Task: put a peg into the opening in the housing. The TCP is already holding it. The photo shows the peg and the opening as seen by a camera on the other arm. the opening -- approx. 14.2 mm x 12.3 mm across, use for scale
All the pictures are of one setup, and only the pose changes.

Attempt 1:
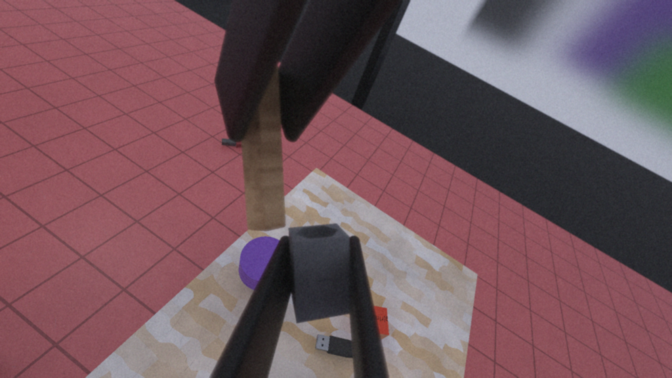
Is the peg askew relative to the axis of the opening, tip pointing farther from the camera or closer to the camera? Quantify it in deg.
0°

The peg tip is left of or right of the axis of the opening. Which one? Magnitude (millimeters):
Left, 15.0 mm

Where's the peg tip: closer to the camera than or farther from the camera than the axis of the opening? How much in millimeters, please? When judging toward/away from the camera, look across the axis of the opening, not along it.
Closer, 4.3 mm
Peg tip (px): [267, 225]
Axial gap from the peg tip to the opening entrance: 4.2 mm

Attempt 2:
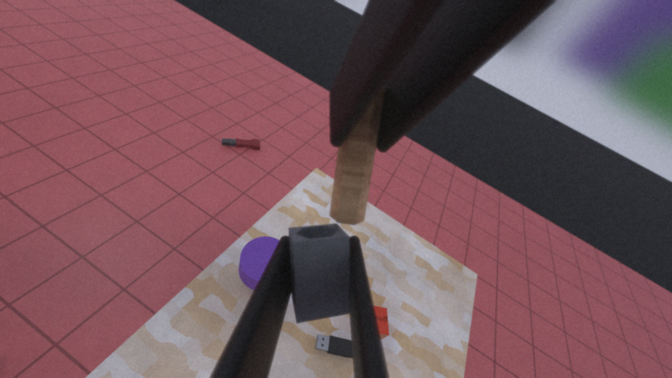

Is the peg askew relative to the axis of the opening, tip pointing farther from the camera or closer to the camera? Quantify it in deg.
Farther, 4°

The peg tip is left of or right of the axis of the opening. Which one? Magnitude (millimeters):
Right, 9.9 mm

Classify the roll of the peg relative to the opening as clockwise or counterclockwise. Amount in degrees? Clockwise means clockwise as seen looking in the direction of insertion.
Clockwise, 18°

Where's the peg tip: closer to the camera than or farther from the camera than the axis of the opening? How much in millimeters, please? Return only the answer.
Farther, 6.0 mm
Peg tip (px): [346, 219]
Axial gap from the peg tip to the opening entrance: 2.3 mm

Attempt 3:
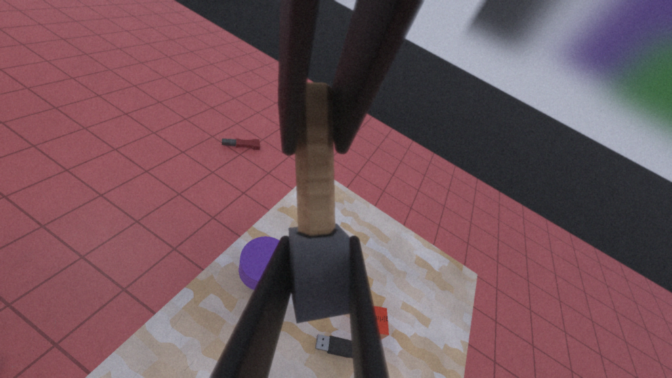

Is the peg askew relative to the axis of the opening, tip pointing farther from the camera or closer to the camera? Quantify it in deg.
0°

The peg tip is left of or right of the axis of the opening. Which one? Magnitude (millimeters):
0.0 mm

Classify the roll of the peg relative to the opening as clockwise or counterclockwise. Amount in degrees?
0°

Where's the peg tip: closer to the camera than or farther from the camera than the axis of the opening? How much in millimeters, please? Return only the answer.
0.0 mm
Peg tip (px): [317, 230]
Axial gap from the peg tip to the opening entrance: 0.4 mm

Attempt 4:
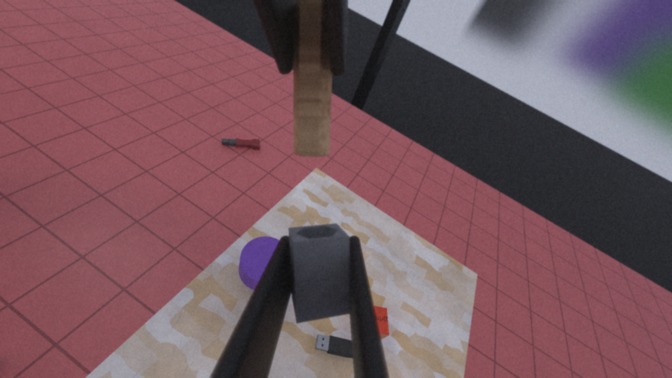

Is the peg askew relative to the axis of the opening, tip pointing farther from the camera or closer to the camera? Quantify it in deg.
Farther, 6°

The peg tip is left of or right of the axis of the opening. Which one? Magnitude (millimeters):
Left, 1.1 mm

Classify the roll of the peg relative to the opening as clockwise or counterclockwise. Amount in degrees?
Clockwise, 20°

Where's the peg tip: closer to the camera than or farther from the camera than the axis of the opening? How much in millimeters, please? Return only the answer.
Farther, 6.6 mm
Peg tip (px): [311, 155]
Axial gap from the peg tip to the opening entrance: 24.5 mm

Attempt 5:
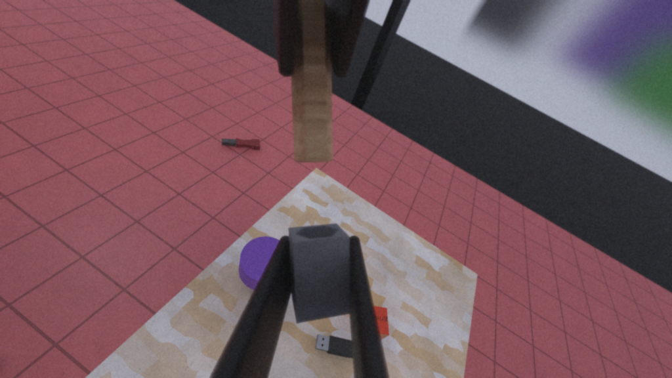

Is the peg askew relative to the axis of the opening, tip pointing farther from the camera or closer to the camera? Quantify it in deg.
0°

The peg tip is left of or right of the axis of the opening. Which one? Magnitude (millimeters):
Left, 0.3 mm

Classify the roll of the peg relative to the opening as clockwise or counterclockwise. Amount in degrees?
0°

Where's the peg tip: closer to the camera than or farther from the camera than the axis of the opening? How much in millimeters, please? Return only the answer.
Farther, 0.4 mm
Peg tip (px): [314, 161]
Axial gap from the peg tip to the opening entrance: 22.5 mm

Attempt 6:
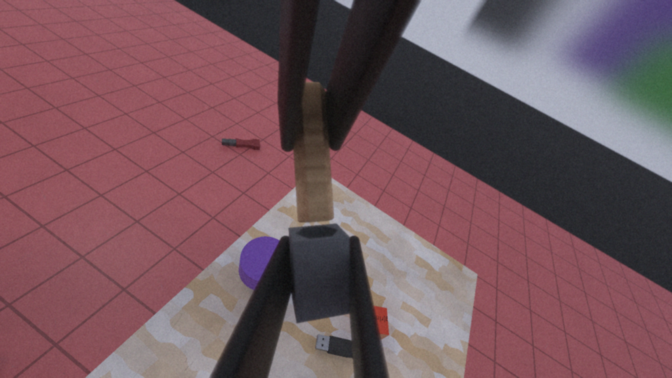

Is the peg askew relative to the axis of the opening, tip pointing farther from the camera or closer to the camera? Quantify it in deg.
Closer, 11°

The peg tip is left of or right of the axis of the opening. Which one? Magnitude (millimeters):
Left, 0.2 mm

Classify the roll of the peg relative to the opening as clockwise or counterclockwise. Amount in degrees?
0°

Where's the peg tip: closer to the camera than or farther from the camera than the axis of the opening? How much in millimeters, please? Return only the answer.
Farther, 1.9 mm
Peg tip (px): [316, 220]
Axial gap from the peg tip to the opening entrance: 3.1 mm

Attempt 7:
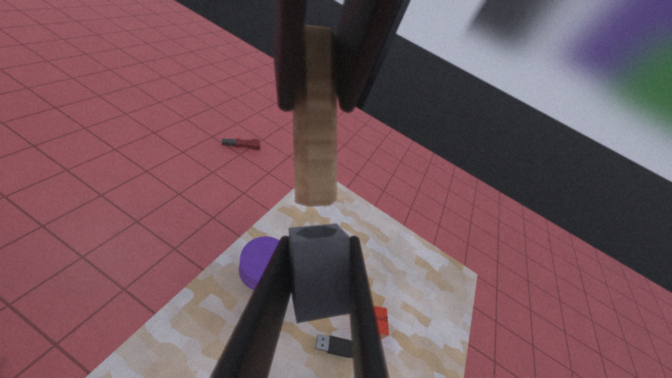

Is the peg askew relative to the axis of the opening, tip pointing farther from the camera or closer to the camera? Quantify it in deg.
Farther, 1°

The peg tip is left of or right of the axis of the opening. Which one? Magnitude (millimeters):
0.0 mm

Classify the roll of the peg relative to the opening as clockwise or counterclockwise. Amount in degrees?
Counterclockwise, 1°

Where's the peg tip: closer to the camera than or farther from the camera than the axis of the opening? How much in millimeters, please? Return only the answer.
Closer, 8.7 mm
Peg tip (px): [316, 202]
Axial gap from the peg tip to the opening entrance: 11.3 mm

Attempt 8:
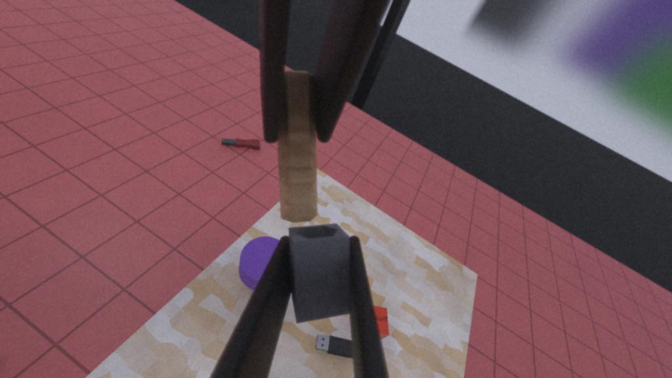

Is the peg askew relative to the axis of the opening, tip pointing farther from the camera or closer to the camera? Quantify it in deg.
Farther, 2°

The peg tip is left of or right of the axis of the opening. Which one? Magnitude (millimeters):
Left, 5.6 mm

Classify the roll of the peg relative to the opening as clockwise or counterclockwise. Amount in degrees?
Counterclockwise, 2°

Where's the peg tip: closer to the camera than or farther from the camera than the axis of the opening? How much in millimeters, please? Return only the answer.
Farther, 3.0 mm
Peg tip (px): [299, 217]
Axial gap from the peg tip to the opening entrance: 4.1 mm
